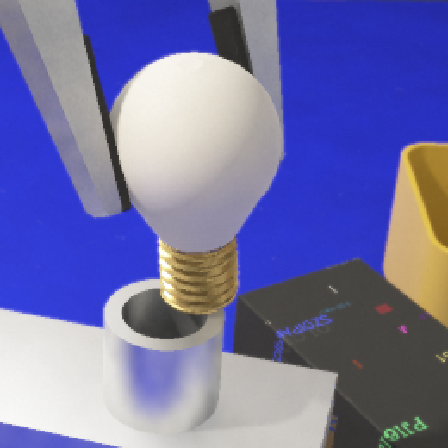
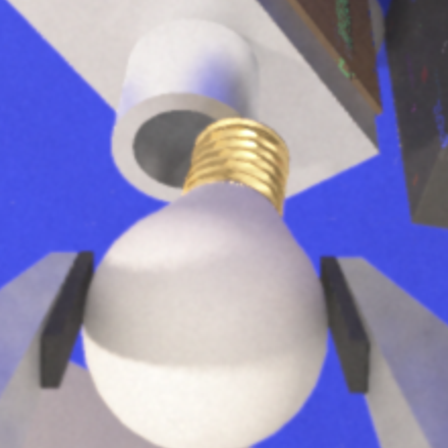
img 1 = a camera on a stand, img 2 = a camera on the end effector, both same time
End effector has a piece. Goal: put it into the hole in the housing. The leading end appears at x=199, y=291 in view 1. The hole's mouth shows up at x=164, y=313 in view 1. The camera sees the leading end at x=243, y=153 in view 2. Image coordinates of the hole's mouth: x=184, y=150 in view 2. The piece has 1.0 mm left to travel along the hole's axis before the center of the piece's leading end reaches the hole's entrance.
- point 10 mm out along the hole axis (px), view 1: x=166, y=273
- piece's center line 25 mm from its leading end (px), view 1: x=195, y=195
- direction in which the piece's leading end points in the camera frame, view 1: [0.04, 0.81, 0.58]
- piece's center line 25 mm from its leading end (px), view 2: x=220, y=258
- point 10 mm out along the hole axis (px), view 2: x=179, y=189
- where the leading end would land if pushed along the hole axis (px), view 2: x=243, y=149
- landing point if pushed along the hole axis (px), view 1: x=199, y=295

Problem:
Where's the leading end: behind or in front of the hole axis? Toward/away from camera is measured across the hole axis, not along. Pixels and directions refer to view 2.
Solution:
in front

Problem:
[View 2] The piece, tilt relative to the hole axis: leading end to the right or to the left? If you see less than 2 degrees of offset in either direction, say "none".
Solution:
right

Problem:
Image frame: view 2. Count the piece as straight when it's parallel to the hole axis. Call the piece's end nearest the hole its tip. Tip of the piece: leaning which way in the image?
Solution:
Right

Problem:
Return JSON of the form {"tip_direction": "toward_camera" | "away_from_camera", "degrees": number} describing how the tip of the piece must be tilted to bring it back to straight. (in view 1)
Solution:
{"tip_direction": "toward_camera", "degrees": 4}

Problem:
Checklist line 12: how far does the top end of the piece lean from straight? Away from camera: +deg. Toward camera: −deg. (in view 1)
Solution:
-4°
